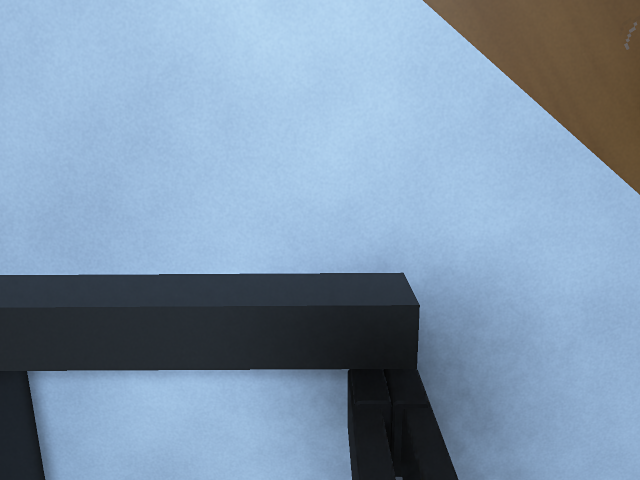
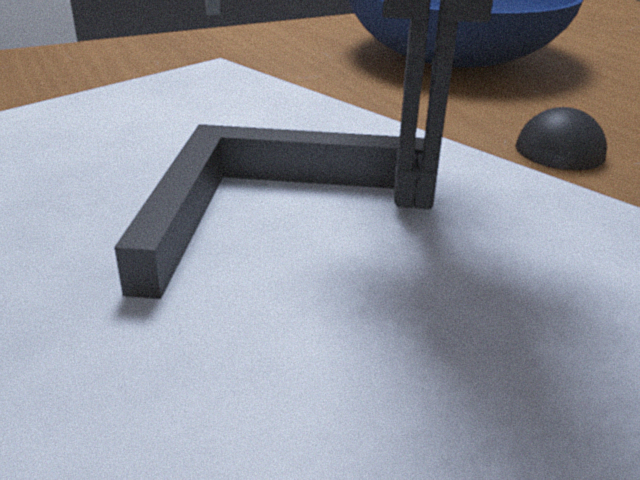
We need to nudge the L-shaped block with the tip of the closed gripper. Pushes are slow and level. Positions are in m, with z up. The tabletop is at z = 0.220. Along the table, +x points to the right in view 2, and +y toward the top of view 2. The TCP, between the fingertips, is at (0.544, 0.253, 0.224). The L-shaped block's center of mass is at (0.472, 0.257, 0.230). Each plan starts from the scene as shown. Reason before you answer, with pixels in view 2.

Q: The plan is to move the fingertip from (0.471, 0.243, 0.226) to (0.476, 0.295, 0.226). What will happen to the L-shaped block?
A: Center of mass: (252, 178)
Path: (246, 203) to (266, 153)
The line of the push goes through the center of mass.
That leaves almost no lever to turn it.
Answer: It slides along with almost no turn.

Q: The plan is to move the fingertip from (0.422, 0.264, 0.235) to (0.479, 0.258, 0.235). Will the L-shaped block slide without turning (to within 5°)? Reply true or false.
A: Center of mass: (252, 178)
Path: (141, 161) to (268, 169)
Looking along the push, its line passes 0.001 m left of the center of mass.
That leaves almost no lever to turn it.
Answer: true

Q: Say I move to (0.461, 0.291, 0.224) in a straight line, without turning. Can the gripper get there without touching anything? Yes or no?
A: Path of the gripper's tip: (413, 198) to (236, 158)
Height above the table: 0.004 m to 0.004 m
After 0.022 m, a finger hits the L-shaped block at (352, 177).
Answer: No

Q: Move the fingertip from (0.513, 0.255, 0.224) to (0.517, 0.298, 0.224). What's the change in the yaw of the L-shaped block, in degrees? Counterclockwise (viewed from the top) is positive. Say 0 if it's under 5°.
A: Center of mass: (252, 178)
Path: (343, 194) to (349, 155)
Looking along the push, its line passes 0.041 m right of the center of mass.
Pushing on the right turns it counterclockwise.
Answer: 22

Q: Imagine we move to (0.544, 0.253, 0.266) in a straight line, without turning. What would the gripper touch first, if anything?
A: Path of the gripper's tip: (413, 198) to (423, 108)
Height above the table: 0.004 m to 0.046 m
Nothing is in the way.
Answer: Nothing
